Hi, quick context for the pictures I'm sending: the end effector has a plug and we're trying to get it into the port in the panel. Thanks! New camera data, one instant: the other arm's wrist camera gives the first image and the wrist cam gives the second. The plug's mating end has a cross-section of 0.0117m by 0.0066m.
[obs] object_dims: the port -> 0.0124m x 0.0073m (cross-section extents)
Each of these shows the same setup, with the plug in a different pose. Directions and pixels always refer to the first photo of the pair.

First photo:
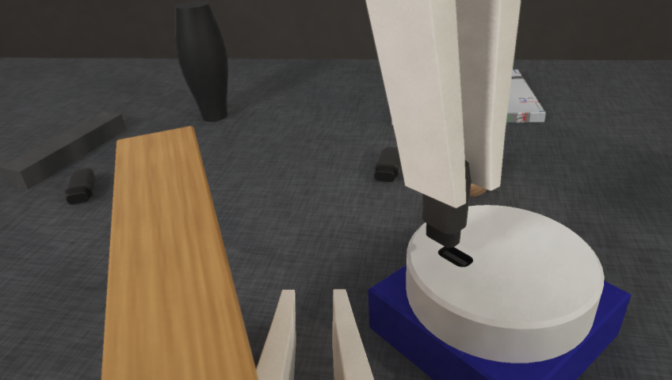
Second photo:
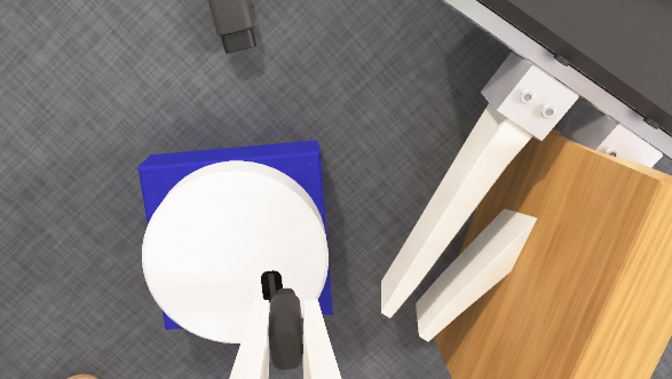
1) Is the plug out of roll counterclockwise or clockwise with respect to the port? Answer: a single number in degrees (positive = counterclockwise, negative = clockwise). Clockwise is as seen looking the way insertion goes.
0.7
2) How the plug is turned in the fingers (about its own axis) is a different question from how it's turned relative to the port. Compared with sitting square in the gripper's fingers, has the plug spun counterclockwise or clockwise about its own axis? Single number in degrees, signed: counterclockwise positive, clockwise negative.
5.9
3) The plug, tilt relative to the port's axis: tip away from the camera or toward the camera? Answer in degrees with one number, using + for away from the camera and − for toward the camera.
0.5
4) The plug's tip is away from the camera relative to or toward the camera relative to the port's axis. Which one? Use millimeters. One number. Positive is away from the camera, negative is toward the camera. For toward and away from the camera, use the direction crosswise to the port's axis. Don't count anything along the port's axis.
-2.5
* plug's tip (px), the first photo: (442, 237)

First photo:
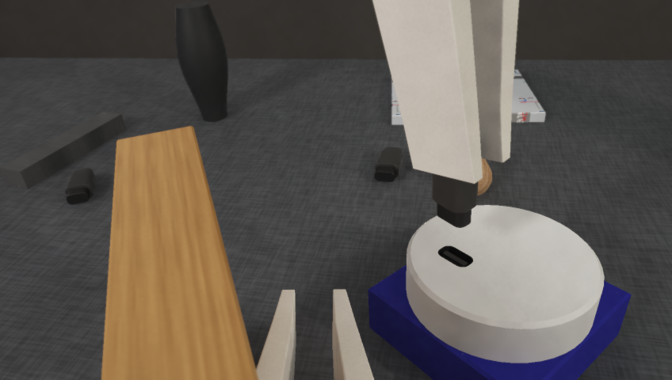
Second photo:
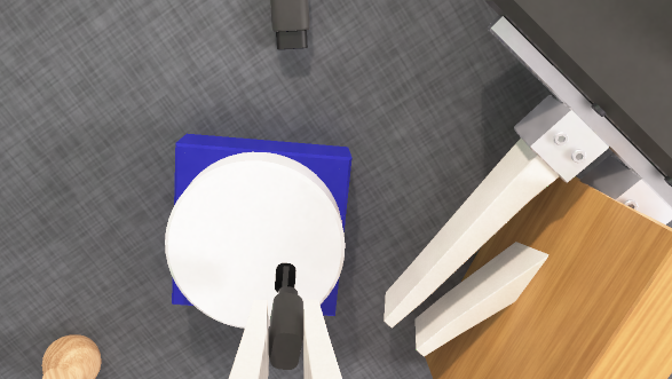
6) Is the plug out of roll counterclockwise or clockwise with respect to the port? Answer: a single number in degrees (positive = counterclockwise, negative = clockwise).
-5.0
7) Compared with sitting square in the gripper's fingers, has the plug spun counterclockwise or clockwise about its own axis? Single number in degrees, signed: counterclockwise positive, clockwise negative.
-9.3
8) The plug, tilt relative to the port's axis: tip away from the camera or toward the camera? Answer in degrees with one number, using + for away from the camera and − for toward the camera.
0.6
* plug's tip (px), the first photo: (453, 218)

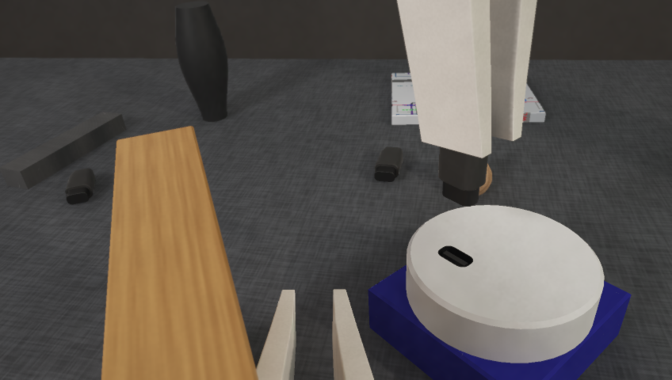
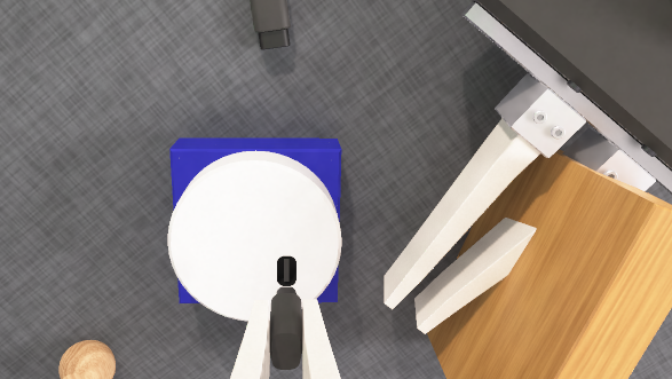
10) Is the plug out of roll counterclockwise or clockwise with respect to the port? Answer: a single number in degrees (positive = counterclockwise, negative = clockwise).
0.0
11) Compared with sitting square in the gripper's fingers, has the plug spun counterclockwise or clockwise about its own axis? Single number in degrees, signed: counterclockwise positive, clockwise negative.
0.0
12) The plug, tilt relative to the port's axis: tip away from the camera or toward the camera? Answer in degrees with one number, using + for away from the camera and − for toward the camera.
0.0
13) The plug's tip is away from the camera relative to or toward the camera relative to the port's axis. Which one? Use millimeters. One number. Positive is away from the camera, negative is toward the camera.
0.0
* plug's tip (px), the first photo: (459, 197)

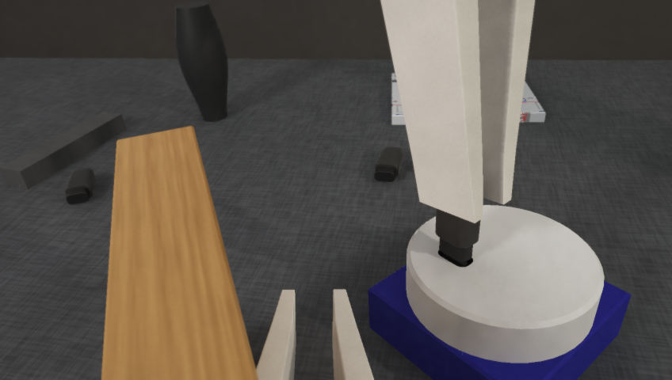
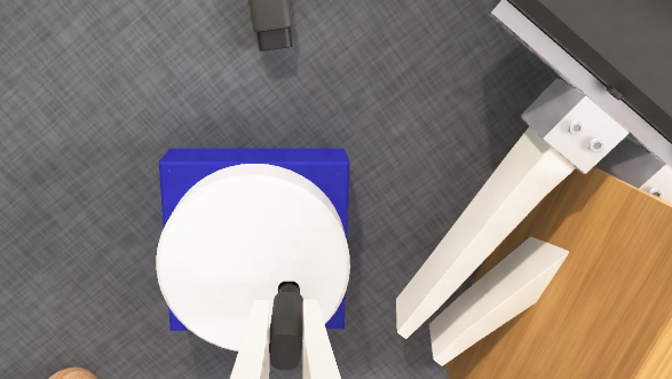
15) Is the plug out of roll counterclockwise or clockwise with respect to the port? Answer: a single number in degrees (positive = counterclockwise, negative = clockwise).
-2.6
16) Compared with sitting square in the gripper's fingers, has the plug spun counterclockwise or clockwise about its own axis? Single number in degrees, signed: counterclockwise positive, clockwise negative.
-2.6
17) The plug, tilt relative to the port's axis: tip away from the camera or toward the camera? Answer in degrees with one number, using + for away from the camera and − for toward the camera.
-3.0
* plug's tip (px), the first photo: (455, 252)
